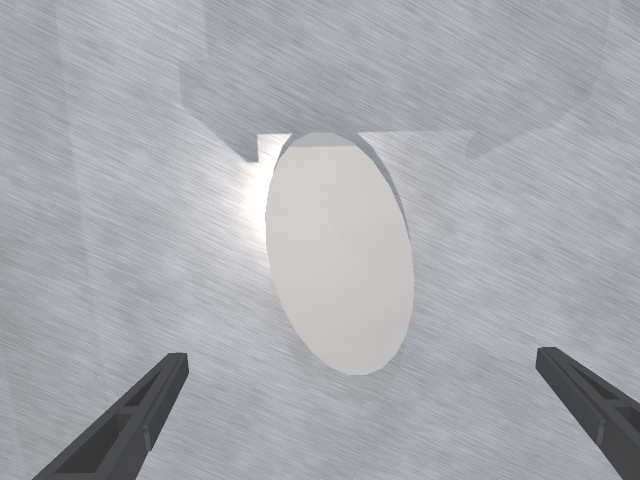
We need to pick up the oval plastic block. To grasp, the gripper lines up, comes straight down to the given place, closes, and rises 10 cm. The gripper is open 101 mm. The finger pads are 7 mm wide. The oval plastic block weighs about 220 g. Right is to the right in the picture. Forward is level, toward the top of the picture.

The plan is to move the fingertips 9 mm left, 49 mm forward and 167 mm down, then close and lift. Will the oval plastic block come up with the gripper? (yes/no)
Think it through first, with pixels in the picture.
Open fingertips: (242, 141) and (411, 138)
Their height above the table: 5 mm
Way in: clear.
The fingers overlap it by 18 mm from their tips.
They meet a corner or a slope.
That's too steep for friction to hold.
Answer: no

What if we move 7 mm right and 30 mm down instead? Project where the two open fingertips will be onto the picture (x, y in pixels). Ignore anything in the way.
(230, 318) and (518, 313)

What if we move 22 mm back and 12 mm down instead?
(203, 401) and (511, 397)

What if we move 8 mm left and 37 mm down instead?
(195, 308) and (470, 304)
